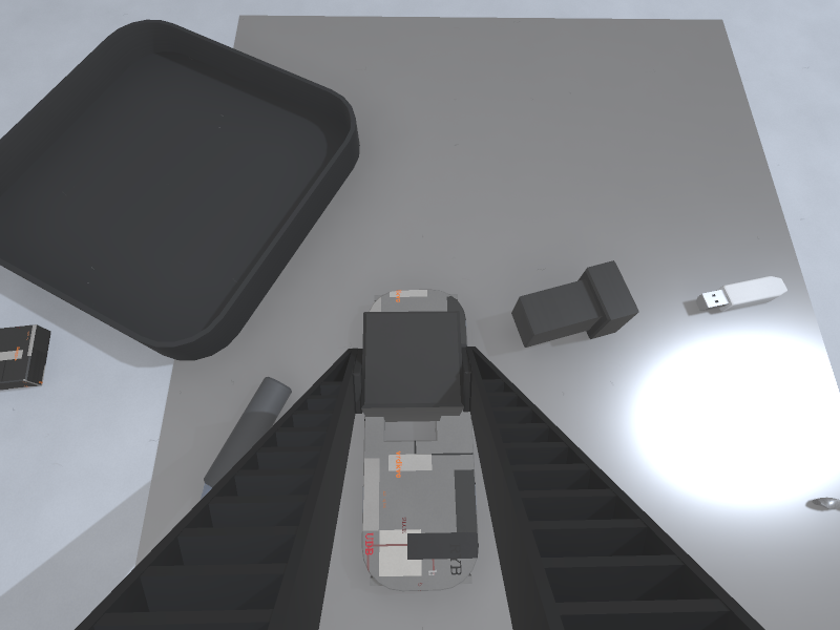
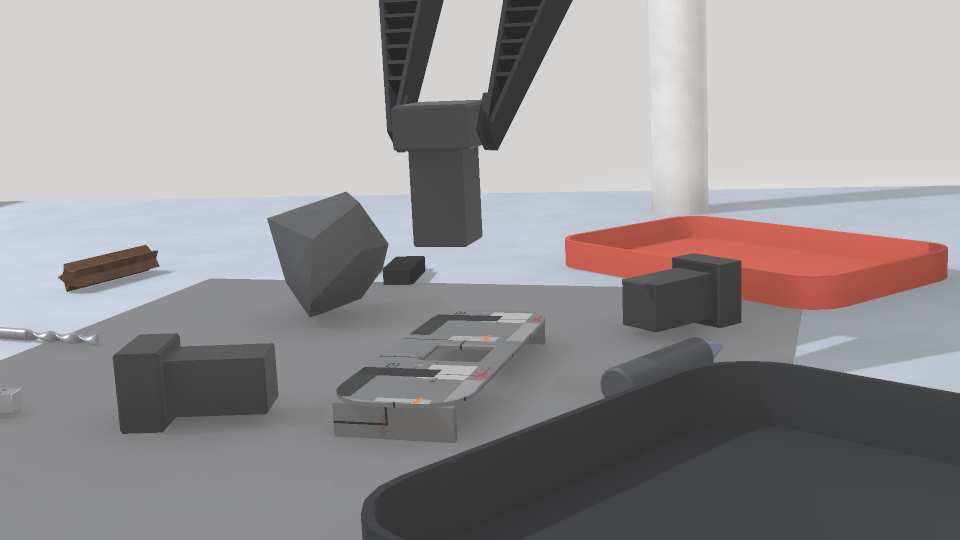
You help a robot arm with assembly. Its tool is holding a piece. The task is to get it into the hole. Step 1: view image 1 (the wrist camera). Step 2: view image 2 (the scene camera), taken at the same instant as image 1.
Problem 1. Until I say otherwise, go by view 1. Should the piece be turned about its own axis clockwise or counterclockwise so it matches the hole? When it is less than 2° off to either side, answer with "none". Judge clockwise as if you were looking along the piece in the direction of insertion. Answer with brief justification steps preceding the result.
Across its tip, its midline runs from (387, 395) to (437, 394)
Matched to the hole, that would run from (387, 395) to (437, 394)
So it's rolled about 0°
Answer: none
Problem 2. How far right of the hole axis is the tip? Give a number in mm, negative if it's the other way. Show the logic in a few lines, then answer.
Tip at (412, 394), hole at (410, 414)
Gap along the axis ≈ 42.0 mm
Pushed straight in, it lands at (412, 414)
Its miss has a component of 2.6 px right
Scale that way ≈ 2.17 px/mm
Offset = 2.6 / 2.17 = 1.2 mm
Answer: 1.2
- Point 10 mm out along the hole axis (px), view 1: (409, 410)
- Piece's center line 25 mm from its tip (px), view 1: (412, 379)
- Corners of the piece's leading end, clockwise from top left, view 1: (387, 371), (436, 370), (437, 419), (386, 420)
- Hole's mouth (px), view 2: (457, 352)
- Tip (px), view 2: (448, 242)
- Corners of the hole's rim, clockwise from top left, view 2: (418, 359), (437, 343), (494, 345), (478, 361)
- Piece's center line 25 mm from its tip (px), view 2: (445, 175)
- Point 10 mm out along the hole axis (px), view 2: (456, 326)
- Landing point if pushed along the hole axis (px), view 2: (454, 352)
